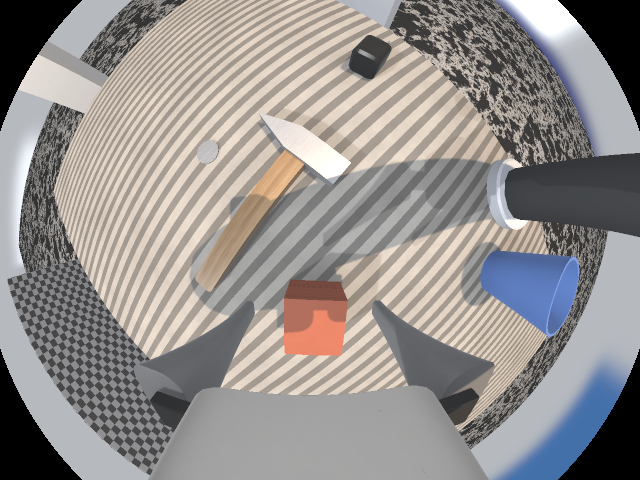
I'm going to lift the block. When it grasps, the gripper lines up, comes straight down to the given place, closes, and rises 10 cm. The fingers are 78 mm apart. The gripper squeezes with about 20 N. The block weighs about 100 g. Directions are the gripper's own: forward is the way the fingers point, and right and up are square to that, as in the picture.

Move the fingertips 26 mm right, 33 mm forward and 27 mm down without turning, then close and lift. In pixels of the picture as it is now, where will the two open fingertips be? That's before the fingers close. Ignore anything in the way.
[298, 321] and [388, 318]

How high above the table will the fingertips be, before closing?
33 mm

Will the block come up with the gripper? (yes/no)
no
